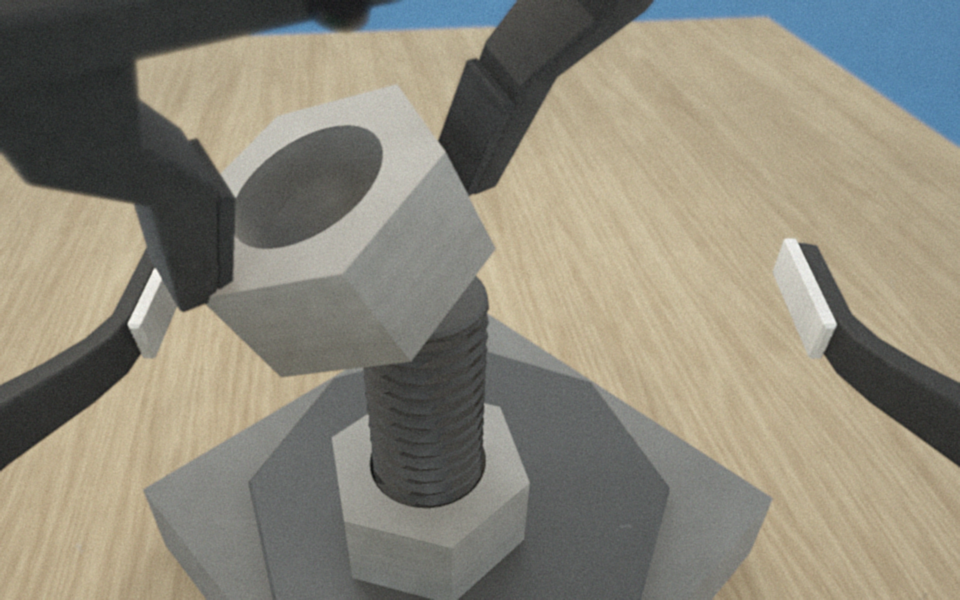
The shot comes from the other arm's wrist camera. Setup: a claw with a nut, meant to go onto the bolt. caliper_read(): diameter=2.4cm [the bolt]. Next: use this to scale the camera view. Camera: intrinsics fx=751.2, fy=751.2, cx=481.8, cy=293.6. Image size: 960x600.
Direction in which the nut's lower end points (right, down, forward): [0.35, 0.61, 0.71]
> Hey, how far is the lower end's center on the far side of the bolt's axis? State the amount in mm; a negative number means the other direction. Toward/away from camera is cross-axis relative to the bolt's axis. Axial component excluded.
-4.6
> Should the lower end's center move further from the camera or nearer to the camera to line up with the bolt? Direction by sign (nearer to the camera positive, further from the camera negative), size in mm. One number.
-4.6
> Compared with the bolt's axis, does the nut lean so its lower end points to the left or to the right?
Right
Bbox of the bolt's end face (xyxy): [361, 258, 483, 333]
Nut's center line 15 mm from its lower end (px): (324, 209)
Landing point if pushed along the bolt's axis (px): (373, 312)
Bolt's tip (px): (422, 293)
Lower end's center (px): (370, 272)
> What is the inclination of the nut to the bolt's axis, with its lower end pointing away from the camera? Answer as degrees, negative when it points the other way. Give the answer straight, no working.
9
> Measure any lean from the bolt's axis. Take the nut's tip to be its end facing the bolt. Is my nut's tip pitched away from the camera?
Yes.
